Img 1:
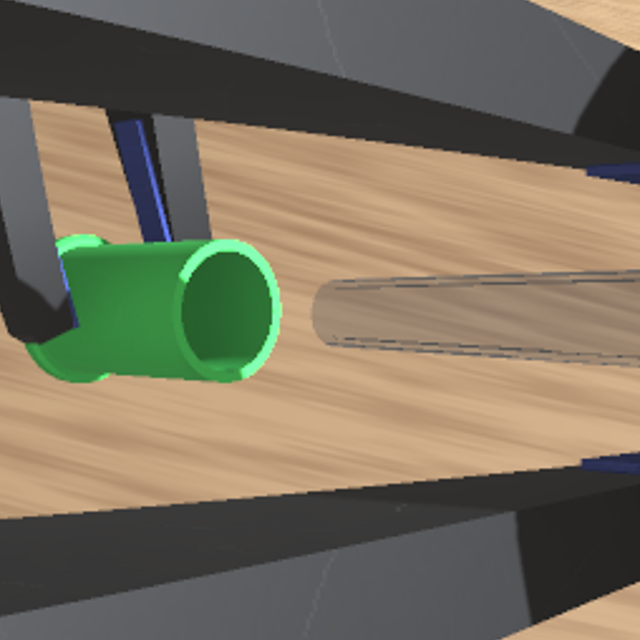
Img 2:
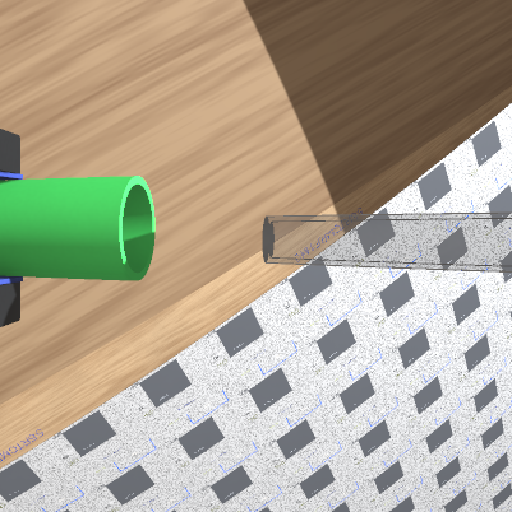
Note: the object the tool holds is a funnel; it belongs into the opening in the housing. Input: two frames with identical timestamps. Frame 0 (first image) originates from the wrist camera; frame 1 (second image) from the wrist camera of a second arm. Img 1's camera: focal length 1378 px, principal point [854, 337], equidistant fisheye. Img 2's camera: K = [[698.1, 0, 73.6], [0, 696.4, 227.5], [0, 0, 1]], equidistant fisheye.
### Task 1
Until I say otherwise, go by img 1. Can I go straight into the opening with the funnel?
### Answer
Yes. It's lined up and straight, so push it straight in.
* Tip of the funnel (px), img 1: [335, 313]
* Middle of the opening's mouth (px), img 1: [228, 311]
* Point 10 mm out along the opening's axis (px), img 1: [281, 312]
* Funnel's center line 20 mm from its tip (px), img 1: [471, 315]
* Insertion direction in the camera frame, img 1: [-0.91, -0.02, 0.42]
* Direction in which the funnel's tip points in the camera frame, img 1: [-0.90, -0.02, 0.43]
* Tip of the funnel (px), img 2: [266, 239]
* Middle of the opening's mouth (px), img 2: [138, 228]
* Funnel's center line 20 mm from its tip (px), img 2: [396, 241]
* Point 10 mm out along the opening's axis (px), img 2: [197, 228]
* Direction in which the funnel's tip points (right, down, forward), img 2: [-0.90, -0.01, 0.43]
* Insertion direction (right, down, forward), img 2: [-0.90, 0.00, 0.43]
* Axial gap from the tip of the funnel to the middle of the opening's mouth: 21 mm
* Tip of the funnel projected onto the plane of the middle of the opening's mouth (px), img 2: [137, 238]
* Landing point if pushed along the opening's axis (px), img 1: [217, 311]
